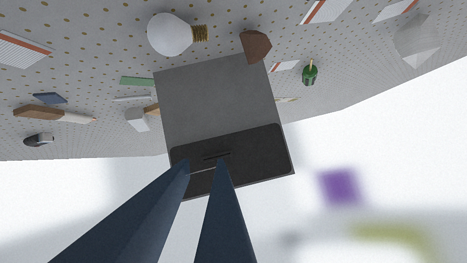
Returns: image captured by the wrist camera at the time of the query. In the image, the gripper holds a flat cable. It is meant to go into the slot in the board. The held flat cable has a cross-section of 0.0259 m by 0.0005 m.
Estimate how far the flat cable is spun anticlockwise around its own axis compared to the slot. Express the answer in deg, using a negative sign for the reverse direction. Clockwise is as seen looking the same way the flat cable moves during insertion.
1
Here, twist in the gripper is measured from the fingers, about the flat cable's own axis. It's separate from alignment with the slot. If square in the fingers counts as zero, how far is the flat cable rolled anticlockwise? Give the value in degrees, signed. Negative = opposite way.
14
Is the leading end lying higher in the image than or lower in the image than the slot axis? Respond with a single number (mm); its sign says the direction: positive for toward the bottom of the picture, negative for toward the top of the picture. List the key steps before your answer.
Leading end at [209, 168], slot at [216, 156]
Gap along the axis ≈ 5.8 mm
Pushed straight in, it lands at [210, 168]
Its miss has a component of 11.4 px toward the bottom of the picture
Scale that way ≈ 1.06 px/mm
Offset = 11.4 / 1.06 = 10.8 mm
Final answer: 10.8
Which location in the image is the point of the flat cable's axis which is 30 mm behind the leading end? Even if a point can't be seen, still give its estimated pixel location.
[205, 170]
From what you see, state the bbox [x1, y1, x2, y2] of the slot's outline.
[203, 152, 230, 160]
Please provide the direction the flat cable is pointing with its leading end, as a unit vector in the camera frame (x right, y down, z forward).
[-0.01, 0.16, 0.99]
